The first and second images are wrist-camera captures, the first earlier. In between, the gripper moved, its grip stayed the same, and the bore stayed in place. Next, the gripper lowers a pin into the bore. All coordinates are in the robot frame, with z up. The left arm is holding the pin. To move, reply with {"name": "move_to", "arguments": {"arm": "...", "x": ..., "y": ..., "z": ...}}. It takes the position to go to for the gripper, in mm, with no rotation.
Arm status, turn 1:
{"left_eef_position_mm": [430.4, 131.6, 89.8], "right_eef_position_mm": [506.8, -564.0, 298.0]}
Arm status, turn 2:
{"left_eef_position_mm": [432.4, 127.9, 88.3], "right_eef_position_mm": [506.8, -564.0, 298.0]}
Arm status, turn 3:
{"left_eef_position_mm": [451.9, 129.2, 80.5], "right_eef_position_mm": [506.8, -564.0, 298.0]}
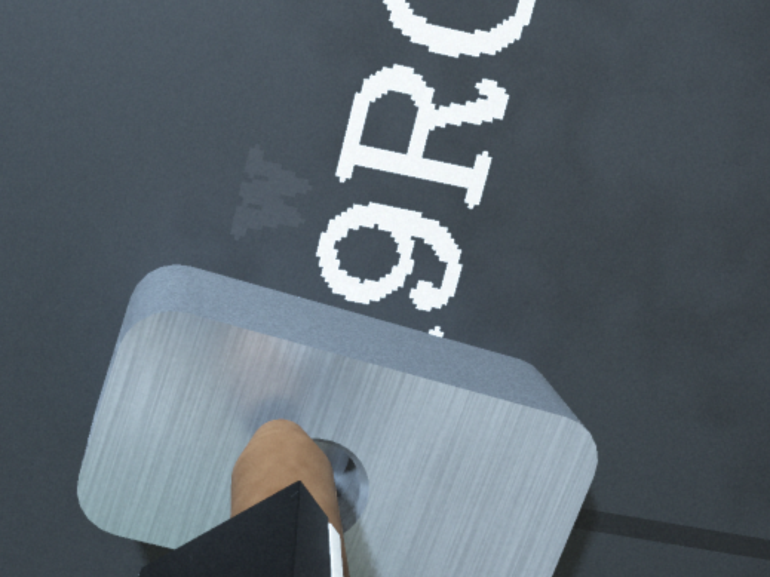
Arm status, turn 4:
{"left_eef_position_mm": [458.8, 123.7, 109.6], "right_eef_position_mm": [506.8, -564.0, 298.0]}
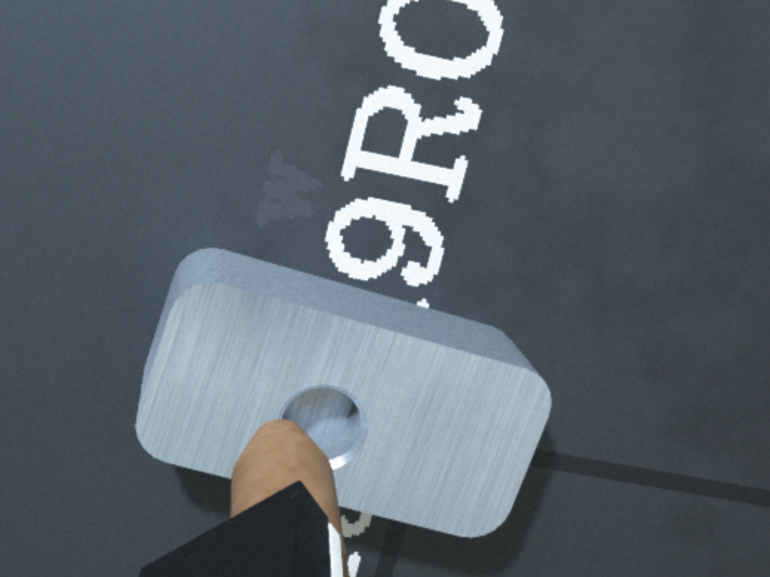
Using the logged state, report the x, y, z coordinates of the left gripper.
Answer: [458.8, 123.7, 109.6]
